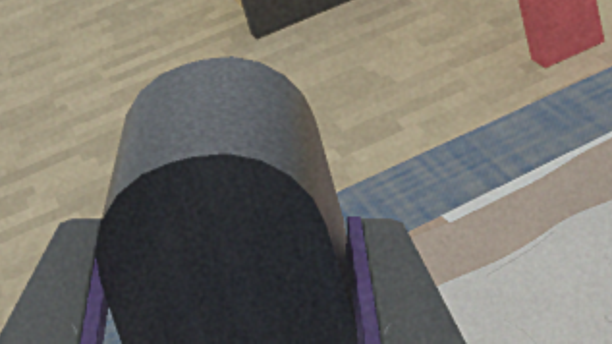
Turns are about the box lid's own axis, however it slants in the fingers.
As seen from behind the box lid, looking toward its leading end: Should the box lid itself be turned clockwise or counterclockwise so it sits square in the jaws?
Clockwise
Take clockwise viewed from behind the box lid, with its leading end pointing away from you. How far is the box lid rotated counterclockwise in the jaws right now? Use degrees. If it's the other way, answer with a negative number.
+15
